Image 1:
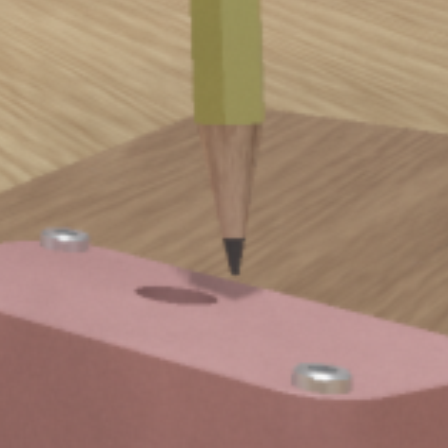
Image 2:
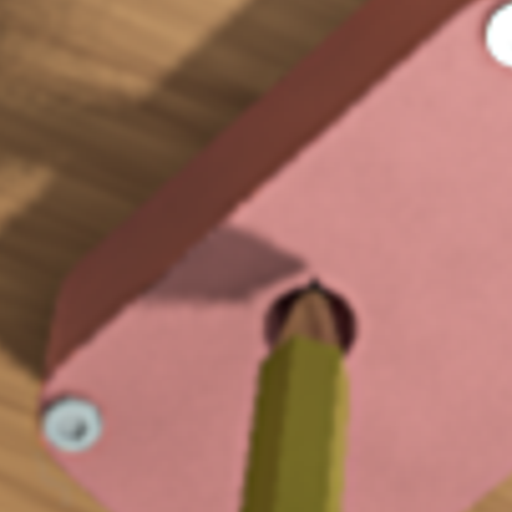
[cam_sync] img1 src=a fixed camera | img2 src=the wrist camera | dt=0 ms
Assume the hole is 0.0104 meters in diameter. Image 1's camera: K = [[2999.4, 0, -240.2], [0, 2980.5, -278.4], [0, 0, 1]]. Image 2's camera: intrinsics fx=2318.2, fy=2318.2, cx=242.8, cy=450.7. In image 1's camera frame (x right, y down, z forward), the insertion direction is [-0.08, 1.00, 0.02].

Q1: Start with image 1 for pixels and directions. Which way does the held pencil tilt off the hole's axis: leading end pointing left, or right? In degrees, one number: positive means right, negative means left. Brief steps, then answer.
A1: Leading end at (235, 275)
30 mm back along its center line: (226, 34)
If it were straight, that would be at (256, 36)
The difference has a component of 29.6 px left
At about 8.16 px/mm, that's 29.6 / 8.16 = 3.6 mm
Its back end leans asin(3.6 / 30) = 7° that way, so its leading end points right
So: +7

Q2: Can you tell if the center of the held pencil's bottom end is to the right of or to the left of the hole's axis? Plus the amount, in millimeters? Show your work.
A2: Leading end at (235, 275), hole at (176, 295)
Gap along the axis ≈ 3.2 mm
Pushed straight in, it lands at (232, 300)
Its miss has a component of 56.7 px right
Scale that way ≈ 8.16 px/mm
Offset = 56.7 / 8.16 = 6.9 mm
So: Right, 6.9 mm

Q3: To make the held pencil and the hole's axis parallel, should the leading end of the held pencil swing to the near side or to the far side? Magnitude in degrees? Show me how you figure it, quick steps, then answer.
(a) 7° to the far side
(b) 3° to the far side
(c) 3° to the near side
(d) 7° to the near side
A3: If it were straight, the held pencil would be seen about 79° from end-on
It's seen about 82° from end-on
Its back end leans 82 - 79 = 3° to the far side, so its leading end points to the near side
So: b
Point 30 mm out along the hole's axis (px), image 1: (197, 57)
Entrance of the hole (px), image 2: (309, 328)
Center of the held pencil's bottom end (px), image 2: (315, 281)
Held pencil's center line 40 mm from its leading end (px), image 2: (292, 494)
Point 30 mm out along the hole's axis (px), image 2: (316, 455)
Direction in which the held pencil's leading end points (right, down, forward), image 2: [0.08, -0.55, 0.83]
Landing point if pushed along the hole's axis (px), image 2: (314, 269)
